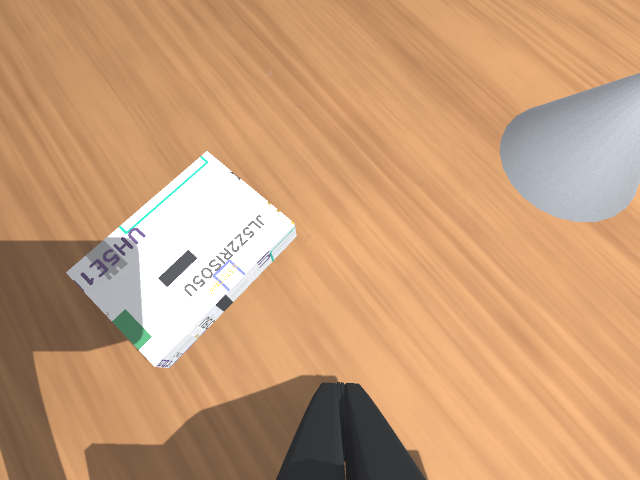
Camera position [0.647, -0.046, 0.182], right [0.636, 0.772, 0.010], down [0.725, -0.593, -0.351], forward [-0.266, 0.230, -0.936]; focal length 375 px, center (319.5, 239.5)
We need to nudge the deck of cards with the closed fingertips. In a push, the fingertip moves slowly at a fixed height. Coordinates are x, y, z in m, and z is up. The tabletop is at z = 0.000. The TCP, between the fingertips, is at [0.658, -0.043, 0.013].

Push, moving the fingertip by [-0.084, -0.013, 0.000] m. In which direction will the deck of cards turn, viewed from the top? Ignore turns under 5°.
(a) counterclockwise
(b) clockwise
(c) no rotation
c
